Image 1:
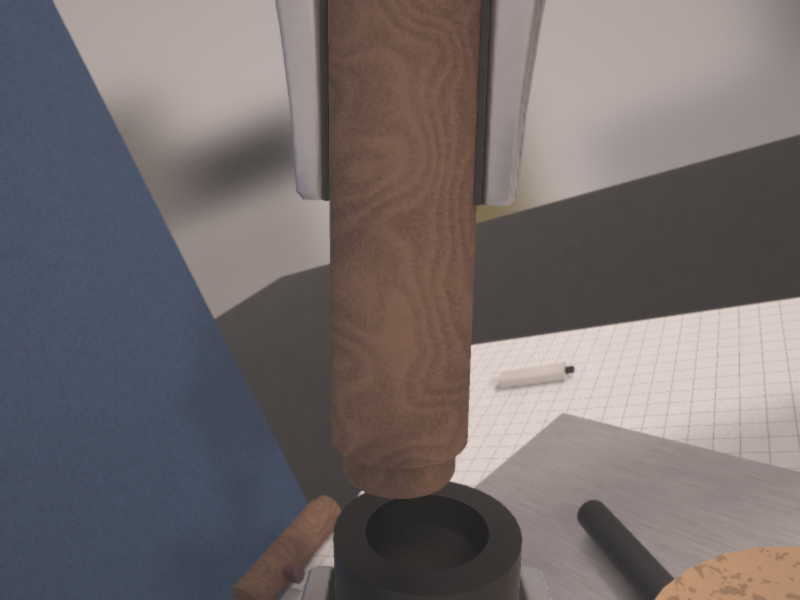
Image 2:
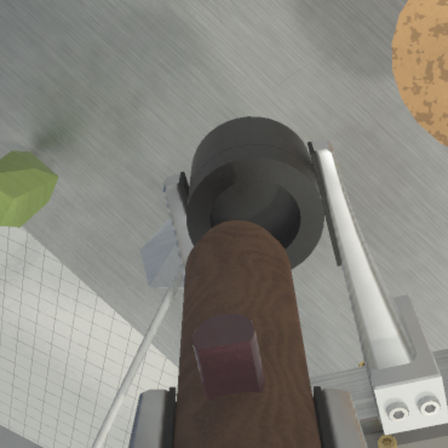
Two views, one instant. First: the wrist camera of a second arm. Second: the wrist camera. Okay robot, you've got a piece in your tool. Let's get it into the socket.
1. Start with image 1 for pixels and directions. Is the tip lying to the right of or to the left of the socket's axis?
left

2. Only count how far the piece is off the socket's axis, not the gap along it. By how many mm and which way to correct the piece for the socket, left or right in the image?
4.6 mm right

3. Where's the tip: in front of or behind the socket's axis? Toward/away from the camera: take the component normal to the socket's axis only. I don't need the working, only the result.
in front

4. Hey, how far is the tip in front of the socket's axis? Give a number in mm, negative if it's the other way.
+0.9

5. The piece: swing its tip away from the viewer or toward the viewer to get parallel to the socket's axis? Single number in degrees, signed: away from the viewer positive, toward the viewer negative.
+1

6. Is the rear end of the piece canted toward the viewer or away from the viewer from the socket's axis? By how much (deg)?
away, 1 degree

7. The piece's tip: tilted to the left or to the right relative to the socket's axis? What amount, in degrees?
left, 1 degree
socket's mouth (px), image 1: (427, 528)
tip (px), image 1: (399, 469)
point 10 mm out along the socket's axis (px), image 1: (427, 474)
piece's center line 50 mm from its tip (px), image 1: (403, 144)
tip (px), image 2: (237, 256)
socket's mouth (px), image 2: (255, 220)
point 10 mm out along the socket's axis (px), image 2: (257, 244)
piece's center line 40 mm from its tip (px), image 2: (244, 396)
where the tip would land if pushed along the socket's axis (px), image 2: (236, 227)
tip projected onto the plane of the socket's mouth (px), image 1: (399, 531)

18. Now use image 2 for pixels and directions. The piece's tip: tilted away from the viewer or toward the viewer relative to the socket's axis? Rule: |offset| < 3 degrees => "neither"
neither

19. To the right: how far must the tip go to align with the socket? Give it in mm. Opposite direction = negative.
+4.3

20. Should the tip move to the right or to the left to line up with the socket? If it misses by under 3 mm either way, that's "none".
right
